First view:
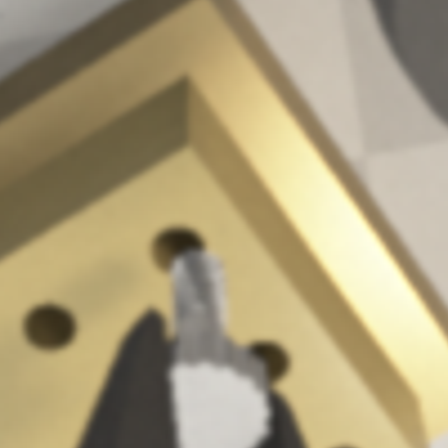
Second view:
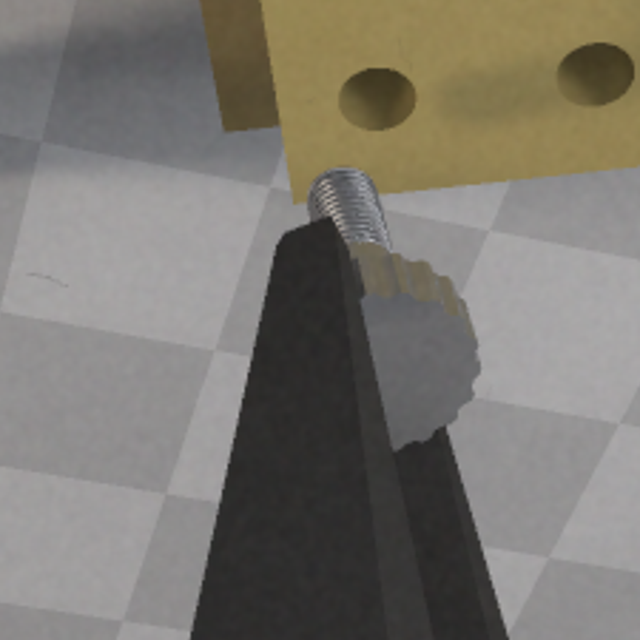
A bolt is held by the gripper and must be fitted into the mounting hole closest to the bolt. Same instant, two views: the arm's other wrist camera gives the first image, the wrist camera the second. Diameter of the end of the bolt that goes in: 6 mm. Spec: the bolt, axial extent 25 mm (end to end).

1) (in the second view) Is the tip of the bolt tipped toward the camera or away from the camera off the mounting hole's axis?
away
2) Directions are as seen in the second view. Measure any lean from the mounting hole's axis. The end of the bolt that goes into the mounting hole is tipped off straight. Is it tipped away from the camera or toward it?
away
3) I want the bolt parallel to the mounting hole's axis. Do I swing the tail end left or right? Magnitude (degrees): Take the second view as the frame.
left, 5°
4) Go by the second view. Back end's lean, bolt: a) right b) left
a
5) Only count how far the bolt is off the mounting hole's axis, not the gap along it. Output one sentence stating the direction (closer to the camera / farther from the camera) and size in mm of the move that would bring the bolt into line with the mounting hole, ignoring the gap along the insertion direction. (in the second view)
Move it 1.5 mm closer to the camera.
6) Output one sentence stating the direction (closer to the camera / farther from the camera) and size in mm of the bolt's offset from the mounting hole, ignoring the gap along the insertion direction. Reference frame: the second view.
The bolt is 1.5 mm farther from the camera.
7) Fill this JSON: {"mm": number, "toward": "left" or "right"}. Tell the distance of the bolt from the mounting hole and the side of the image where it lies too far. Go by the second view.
{"mm": 3.6, "toward": "left"}
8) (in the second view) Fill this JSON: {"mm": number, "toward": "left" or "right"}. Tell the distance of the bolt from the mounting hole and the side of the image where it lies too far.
{"mm": 3.6, "toward": "left"}
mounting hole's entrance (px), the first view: (178,250)
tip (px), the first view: (199,270)
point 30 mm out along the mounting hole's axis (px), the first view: (179,386)
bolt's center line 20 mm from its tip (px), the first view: (198,387)
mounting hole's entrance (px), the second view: (377,99)
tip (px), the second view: (341,195)
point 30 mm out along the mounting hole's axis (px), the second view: (398,339)
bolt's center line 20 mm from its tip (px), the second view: (374,336)
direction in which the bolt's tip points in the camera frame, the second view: [-0.11, -0.52, 0.85]
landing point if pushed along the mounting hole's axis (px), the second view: (336,117)
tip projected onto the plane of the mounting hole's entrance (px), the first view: (197,226)
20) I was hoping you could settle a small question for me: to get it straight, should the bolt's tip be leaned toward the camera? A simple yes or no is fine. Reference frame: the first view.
No
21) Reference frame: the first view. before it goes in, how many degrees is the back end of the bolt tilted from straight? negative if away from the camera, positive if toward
-9°
